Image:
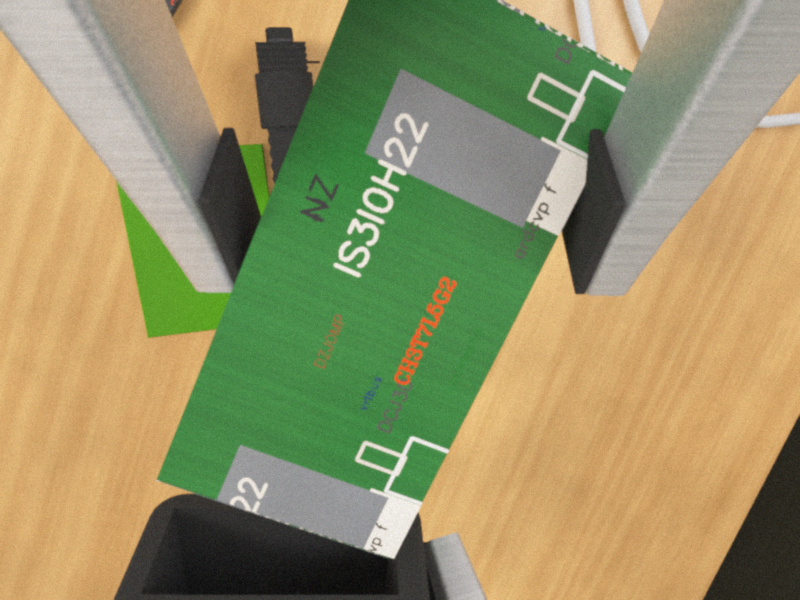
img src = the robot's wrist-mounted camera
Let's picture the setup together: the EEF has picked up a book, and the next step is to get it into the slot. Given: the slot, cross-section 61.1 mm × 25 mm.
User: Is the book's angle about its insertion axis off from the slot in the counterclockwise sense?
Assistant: No.

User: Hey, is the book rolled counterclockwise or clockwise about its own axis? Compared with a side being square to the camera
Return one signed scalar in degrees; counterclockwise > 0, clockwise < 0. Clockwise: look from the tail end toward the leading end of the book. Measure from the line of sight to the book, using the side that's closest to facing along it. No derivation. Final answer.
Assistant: 7

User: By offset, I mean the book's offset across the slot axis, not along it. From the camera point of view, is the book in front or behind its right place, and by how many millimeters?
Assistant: Behind, 5 mm

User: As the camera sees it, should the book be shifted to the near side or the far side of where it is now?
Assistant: the near side

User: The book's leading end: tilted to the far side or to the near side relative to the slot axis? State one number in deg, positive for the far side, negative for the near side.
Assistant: -11

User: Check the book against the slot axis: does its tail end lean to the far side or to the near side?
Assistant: Far side

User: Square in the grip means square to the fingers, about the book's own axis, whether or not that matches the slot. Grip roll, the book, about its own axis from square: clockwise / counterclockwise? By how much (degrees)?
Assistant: 6 degrees counterclockwise

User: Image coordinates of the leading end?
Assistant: (284, 495)

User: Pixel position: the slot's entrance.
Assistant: (280, 548)

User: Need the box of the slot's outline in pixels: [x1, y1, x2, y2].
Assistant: [140, 508, 399, 595]

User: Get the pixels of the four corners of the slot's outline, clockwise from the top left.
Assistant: (174, 508), (394, 511), (399, 595), (140, 594)

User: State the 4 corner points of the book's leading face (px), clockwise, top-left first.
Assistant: (187, 436), (385, 506), (390, 558), (158, 481)

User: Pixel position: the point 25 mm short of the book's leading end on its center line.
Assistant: (322, 412)

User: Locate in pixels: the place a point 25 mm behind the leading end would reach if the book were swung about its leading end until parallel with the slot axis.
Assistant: (283, 419)

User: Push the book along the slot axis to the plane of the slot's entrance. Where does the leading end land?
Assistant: (285, 531)
